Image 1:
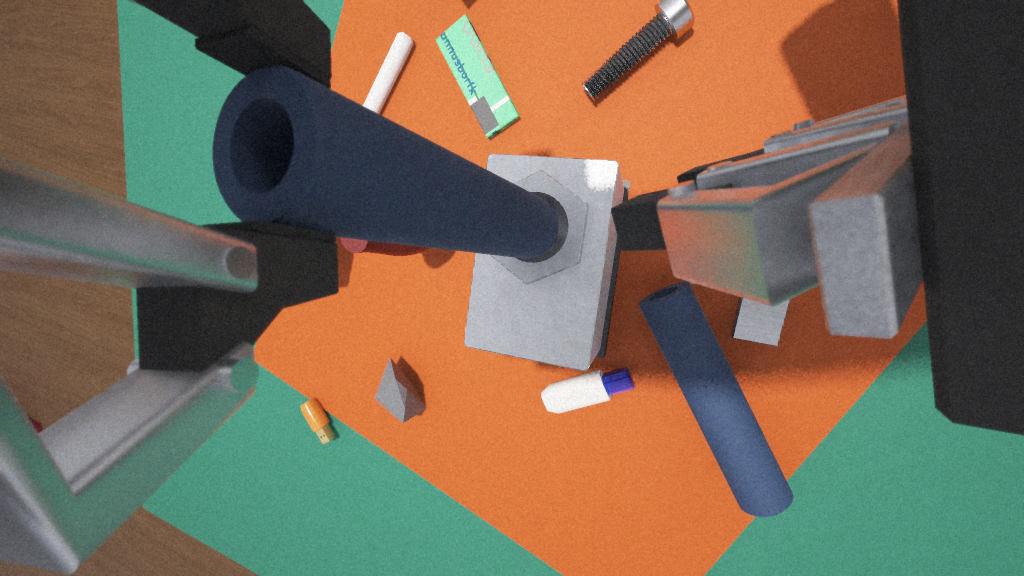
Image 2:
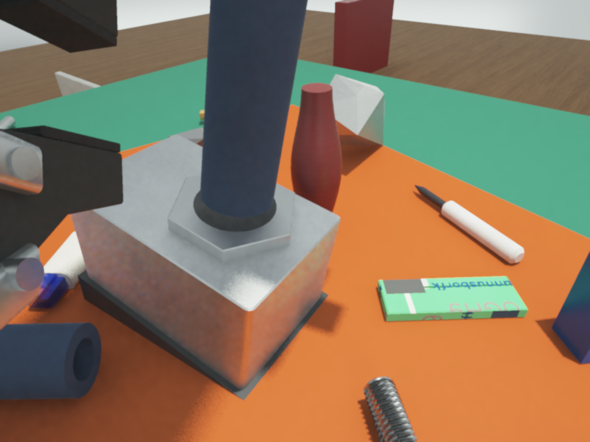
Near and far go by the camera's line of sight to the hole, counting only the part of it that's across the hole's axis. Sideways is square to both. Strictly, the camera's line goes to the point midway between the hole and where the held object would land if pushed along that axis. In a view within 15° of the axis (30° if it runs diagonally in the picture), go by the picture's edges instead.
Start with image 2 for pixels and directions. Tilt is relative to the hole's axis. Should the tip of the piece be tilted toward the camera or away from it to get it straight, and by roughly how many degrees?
Away from the camera, 5.5°
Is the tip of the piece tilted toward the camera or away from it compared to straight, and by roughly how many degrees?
Toward the camera, 5.5°
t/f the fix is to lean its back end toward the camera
true
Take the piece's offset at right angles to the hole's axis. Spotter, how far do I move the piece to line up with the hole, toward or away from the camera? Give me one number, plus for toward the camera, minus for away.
+1.4 mm
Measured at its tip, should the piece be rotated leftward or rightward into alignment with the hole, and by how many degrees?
Rightward, 3.0°
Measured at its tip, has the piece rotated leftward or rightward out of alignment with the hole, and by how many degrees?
Leftward, 3.0°
